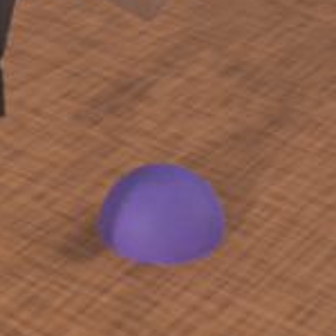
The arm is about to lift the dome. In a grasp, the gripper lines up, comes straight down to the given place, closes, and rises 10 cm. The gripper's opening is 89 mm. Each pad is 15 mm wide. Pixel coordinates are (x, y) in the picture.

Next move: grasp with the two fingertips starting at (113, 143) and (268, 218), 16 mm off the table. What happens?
It slips out of the fingers as they lift.
